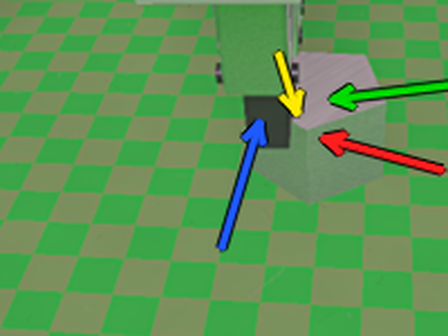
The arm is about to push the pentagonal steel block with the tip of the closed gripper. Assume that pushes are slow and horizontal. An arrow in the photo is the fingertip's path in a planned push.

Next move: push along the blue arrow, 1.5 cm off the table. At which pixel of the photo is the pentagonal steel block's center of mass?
[317, 122]

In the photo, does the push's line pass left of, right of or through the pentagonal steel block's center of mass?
Left of it

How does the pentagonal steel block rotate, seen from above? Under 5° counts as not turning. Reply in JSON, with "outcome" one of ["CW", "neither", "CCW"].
{"outcome": "CW"}
